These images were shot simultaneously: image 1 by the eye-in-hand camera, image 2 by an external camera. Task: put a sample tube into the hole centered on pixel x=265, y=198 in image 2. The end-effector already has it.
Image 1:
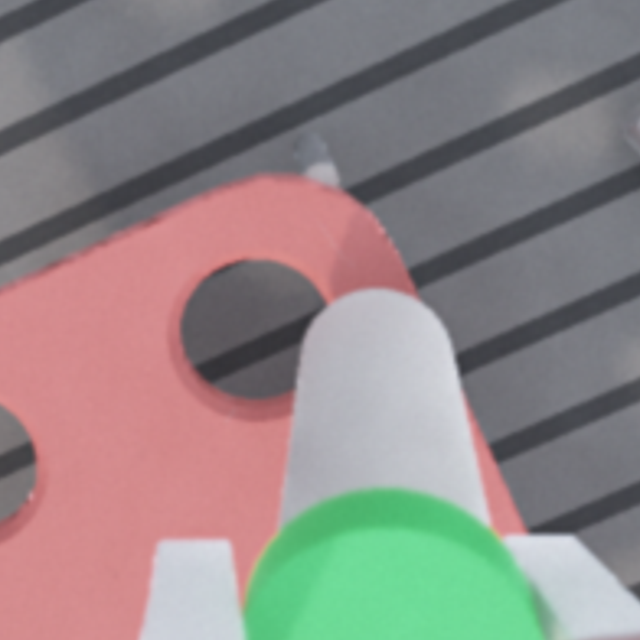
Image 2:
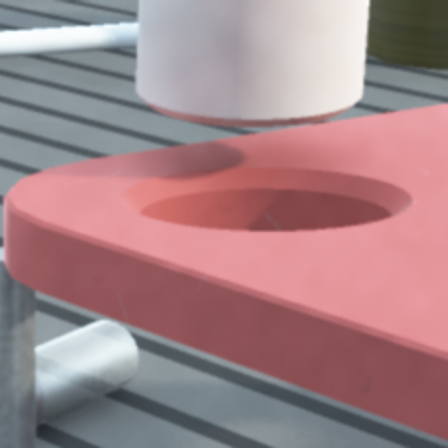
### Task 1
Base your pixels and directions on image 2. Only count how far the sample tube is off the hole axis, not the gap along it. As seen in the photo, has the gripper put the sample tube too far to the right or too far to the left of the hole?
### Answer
It has put it too far to the left.
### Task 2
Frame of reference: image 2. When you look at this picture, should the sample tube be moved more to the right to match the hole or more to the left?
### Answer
right
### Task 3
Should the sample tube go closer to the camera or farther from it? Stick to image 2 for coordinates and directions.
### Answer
Closer
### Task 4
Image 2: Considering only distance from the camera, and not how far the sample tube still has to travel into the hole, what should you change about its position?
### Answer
Move it closer to the camera
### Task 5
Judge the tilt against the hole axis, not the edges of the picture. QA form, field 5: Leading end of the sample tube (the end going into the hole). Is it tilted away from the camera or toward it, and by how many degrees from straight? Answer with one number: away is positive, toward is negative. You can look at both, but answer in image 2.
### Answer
4°
